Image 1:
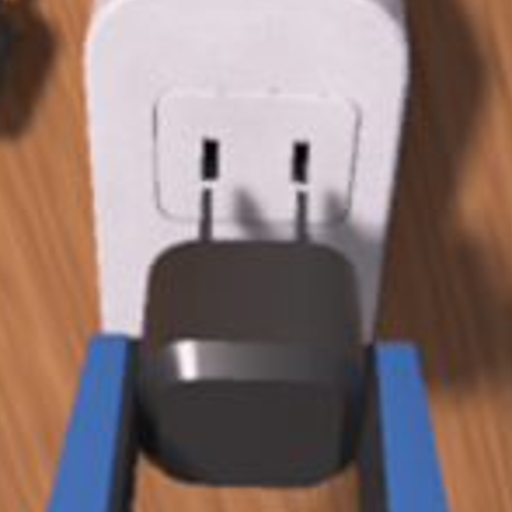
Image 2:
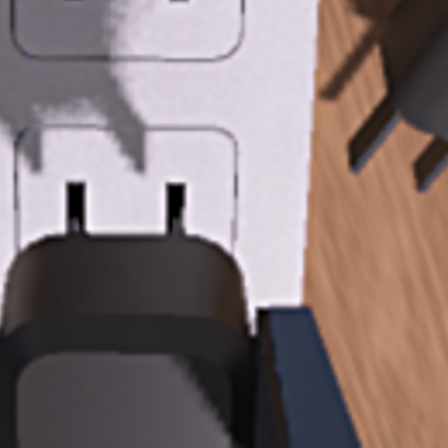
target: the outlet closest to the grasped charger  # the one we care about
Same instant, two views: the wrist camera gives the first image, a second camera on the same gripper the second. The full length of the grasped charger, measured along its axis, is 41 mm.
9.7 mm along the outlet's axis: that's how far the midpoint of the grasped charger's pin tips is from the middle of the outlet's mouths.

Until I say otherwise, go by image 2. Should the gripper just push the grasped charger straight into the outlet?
Yes. It's lined up and straight, so slide it straight in.
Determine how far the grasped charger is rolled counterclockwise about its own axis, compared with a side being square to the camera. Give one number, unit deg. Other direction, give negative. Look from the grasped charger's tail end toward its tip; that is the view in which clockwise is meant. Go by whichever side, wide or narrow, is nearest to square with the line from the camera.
0
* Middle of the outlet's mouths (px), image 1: (255, 161)
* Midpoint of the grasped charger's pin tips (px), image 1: (254, 205)
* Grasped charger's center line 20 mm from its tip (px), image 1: (251, 306)
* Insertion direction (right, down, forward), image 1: [0.03, -0.71, 0.70]
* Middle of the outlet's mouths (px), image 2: (125, 207)
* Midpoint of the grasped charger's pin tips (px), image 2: (125, 240)
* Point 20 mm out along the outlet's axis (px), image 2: (125, 282)
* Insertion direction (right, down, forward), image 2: [-0.03, -0.29, 0.96]
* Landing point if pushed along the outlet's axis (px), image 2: (125, 205)
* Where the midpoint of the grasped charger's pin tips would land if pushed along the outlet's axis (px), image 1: (255, 162)
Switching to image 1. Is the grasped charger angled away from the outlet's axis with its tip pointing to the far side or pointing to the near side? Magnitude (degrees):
0°
